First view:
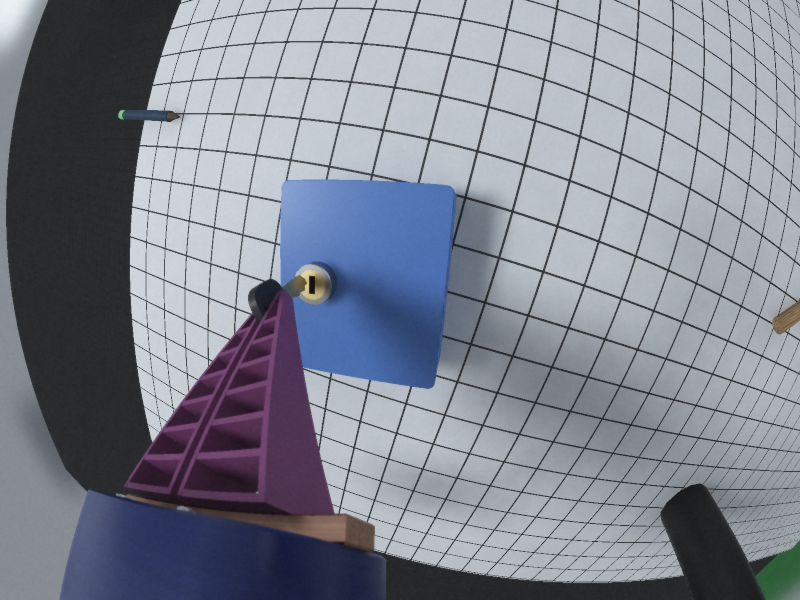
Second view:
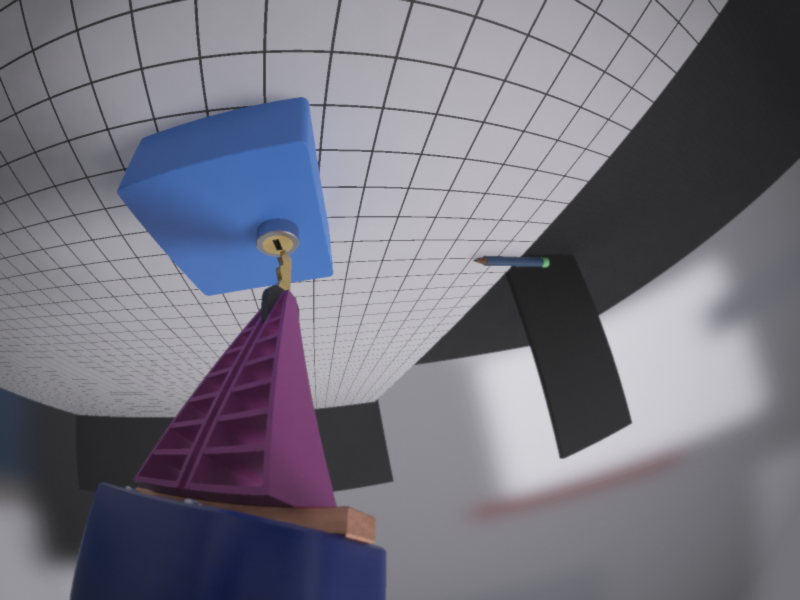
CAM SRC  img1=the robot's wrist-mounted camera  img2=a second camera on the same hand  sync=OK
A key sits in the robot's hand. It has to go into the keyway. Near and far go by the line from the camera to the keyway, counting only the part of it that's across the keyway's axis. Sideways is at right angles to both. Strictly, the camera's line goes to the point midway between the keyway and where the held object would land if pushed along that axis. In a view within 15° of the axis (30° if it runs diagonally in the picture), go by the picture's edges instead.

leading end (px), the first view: [303, 282]
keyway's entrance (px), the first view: [311, 284]
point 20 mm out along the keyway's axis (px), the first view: [292, 295]
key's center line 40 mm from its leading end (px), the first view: [261, 315]
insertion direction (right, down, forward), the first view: [0.19, -0.26, 0.95]
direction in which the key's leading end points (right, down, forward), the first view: [0.15, -0.35, 0.92]
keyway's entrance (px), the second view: [277, 244]
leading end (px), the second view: [284, 252]
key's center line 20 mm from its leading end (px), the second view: [281, 288]
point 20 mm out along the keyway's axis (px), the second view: [277, 282]
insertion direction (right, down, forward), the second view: [-0.19, -0.90, 0.40]
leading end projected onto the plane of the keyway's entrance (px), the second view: [284, 246]
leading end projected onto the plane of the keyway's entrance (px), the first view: [306, 280]

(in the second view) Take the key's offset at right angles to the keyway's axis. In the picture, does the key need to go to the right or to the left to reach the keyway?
It needs to go to the left.

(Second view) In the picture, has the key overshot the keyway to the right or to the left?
It has overshot to the right.

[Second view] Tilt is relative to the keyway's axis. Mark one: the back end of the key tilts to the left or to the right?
left

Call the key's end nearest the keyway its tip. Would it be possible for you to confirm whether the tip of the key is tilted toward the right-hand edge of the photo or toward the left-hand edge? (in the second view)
It is tilted toward the right-hand edge.

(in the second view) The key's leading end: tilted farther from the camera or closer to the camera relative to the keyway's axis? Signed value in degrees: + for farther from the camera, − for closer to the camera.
4

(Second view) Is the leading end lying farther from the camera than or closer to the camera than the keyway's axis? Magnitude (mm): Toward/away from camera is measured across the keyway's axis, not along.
farther, 1.2 mm

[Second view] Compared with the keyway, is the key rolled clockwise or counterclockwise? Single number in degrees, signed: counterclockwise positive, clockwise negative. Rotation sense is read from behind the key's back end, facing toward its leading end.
26

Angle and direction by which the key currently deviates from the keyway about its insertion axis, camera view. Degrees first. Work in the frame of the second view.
26° counterclockwise

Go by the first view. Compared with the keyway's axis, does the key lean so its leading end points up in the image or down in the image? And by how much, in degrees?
up, 6°

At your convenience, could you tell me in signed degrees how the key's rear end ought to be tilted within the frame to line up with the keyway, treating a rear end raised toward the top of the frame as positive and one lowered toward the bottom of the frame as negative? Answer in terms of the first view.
+6°
